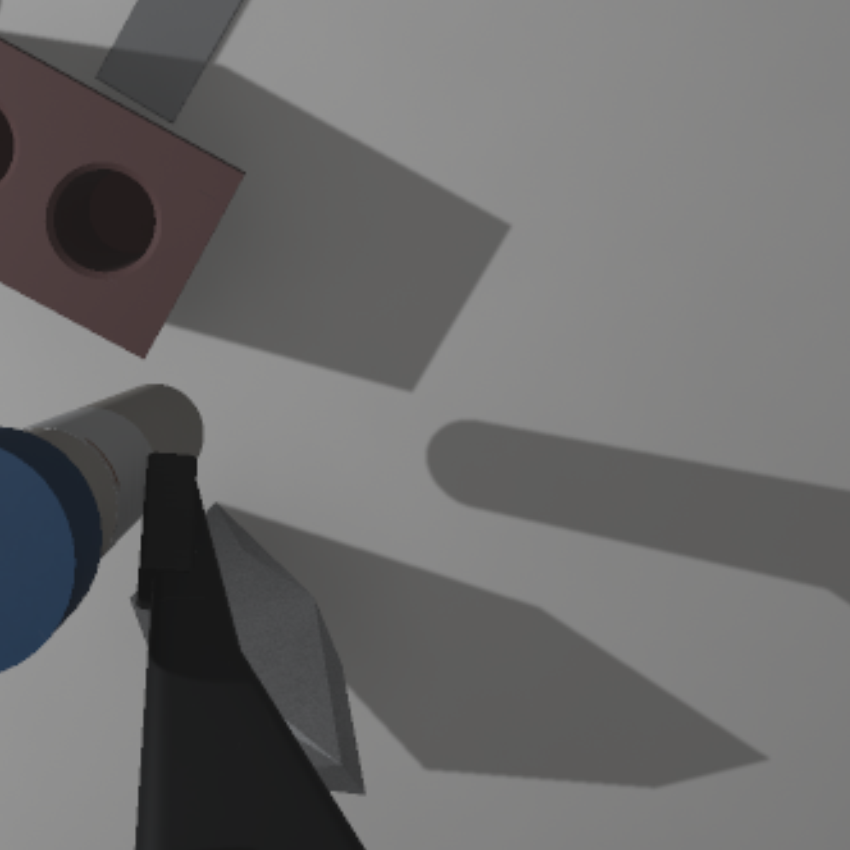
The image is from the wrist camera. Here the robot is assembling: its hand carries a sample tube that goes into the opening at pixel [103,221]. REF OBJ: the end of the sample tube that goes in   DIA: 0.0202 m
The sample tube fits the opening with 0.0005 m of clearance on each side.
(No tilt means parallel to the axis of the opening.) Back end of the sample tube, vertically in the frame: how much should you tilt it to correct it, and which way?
9°, down
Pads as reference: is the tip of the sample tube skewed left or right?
right
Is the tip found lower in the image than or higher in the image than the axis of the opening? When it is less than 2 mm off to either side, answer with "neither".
lower
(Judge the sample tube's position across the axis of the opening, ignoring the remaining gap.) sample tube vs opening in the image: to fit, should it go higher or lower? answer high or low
high
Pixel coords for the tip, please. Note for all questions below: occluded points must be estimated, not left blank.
[155, 432]
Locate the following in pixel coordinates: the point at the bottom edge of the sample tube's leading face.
[155, 476]
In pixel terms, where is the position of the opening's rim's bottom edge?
[104, 272]
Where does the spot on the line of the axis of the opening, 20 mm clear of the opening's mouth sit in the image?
[86, 228]
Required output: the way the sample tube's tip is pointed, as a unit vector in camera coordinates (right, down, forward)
[0.14, -0.02, 0.99]
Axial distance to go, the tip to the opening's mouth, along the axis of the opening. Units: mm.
Unclear from nearly end-on: roughly 0 to 14 mm. A side view would help.
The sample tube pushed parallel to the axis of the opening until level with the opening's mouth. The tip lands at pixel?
[159, 422]
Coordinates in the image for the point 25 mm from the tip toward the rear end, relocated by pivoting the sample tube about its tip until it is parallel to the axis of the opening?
[141, 471]
